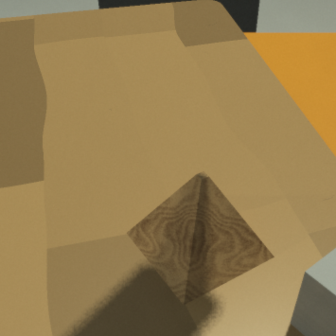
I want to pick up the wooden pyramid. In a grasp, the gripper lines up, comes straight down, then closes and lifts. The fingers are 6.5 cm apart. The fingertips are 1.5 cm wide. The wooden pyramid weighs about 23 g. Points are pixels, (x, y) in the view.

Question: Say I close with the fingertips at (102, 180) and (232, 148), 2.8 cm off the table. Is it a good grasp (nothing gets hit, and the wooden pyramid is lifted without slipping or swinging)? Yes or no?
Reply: No
